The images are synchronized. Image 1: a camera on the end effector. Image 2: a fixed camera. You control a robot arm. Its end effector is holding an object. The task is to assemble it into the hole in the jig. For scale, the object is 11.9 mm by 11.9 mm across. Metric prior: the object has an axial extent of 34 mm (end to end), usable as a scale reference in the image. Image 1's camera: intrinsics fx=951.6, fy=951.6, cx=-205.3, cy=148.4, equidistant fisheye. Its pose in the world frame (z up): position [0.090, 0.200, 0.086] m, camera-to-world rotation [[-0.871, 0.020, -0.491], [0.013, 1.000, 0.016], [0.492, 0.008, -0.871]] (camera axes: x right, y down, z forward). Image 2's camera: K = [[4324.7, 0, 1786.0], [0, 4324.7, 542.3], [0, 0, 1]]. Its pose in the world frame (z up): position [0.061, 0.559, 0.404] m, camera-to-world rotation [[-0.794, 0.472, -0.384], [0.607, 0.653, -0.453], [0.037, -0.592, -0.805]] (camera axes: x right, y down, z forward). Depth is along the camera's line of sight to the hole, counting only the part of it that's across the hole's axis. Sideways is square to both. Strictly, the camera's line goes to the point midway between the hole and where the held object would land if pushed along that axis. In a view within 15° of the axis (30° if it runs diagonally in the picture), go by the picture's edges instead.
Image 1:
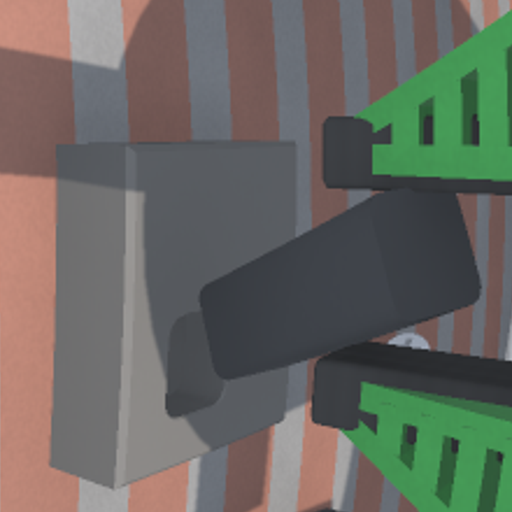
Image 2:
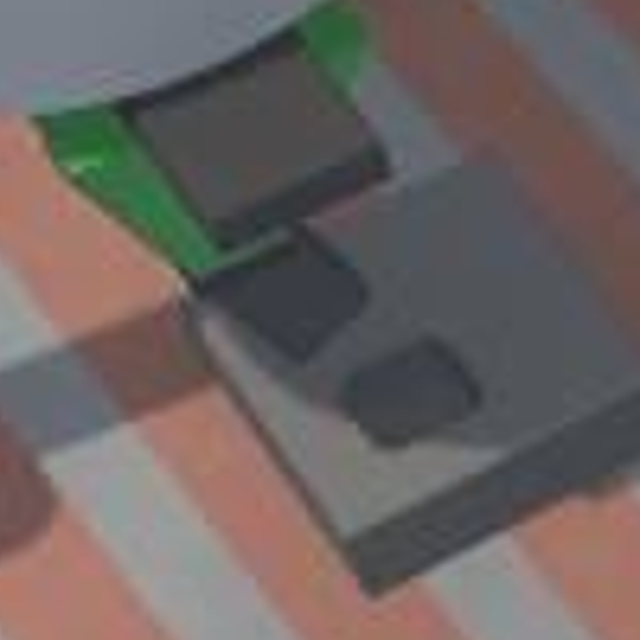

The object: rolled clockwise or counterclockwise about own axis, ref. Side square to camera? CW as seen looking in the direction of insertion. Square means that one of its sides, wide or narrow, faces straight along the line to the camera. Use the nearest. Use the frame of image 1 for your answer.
clockwise

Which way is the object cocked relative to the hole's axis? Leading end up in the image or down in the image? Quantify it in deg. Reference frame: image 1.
15 degrees down

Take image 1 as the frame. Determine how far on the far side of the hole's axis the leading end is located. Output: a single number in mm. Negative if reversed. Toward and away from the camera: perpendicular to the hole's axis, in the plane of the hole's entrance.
-6.2

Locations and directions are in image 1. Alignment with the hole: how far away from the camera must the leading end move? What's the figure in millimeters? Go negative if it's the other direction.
6.2

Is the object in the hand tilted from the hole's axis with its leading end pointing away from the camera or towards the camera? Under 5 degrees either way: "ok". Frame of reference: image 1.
away

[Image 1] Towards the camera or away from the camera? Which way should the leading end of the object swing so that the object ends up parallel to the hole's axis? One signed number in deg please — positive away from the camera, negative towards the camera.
-29
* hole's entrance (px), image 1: (199, 362)
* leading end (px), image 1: (247, 325)
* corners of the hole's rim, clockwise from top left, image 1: (170, 319), (230, 305), (225, 401), (165, 422)
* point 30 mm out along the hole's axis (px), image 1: (402, 401)
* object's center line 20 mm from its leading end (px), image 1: (342, 286)
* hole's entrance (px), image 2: (410, 392)
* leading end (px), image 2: (323, 313)
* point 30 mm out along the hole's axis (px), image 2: (349, 219)
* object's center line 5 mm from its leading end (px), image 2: (291, 286)
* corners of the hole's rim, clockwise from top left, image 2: (328, 381), (436, 327), (492, 402), (382, 458)
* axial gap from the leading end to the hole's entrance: 10.3 mm
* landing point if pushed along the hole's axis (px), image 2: (344, 370)
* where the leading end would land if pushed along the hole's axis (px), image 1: (181, 314)
